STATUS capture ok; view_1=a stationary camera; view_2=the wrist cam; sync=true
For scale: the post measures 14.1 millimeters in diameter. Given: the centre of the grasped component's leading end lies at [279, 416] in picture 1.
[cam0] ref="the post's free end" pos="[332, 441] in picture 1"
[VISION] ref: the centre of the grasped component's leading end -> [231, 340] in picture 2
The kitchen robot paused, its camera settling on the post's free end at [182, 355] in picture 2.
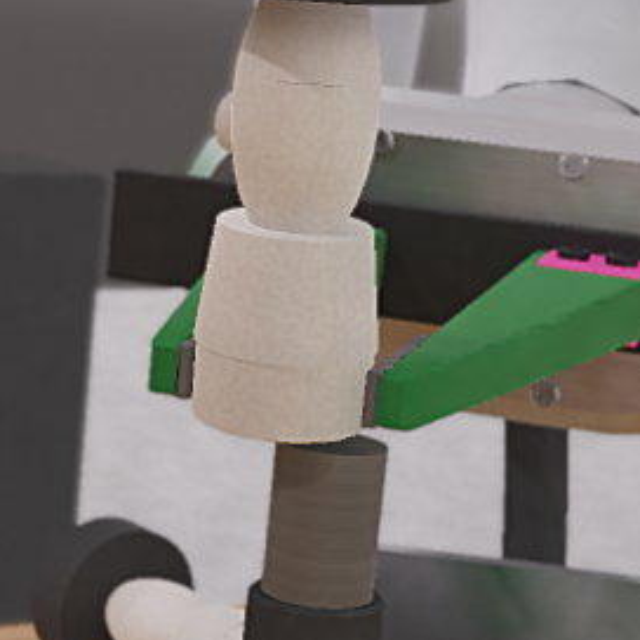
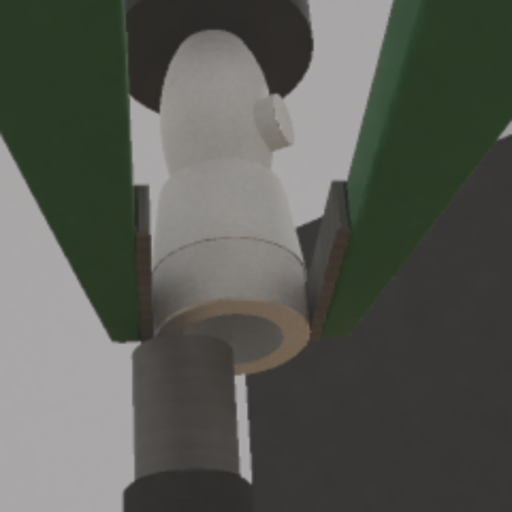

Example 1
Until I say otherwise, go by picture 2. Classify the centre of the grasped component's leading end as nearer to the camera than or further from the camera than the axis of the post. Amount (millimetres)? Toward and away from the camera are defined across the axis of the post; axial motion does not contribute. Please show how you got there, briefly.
Bottom at [231, 340], post at [182, 355]
Gap along the axis ≈ 2.1 mm
Pushed straight on, it lands at [232, 354]
Its miss has a component of 1.6 px further from the camera
Scale that way ≈ 2.92 px/mm
Offset = 1.6 / 2.92 = 0.5 mm
=> Further, 0.5 mm
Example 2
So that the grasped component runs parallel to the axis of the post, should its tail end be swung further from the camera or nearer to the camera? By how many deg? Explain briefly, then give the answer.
Bottom at [231, 340]
50 mm back along its center line: [213, 68]
If it were straight, that would be at [214, 51]
The difference has a component of 16.7 px further from the camera
At about 4.06 px/mm, that's 16.7 / 4.06 = 4.1 mm
Its tail end leans asin(4.1 / 50) = 5° that way, so its bottom points nearer to the camera
=> Nearer, 5°
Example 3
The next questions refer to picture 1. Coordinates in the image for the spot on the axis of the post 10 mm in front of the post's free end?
[340, 362]
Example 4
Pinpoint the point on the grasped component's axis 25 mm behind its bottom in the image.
[296, 218]
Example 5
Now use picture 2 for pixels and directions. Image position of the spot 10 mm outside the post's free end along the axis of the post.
[180, 290]
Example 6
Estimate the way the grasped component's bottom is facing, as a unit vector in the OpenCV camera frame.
[0.06, 0.89, -0.46]
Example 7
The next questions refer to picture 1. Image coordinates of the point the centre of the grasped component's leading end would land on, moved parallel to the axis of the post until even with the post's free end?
[277, 433]
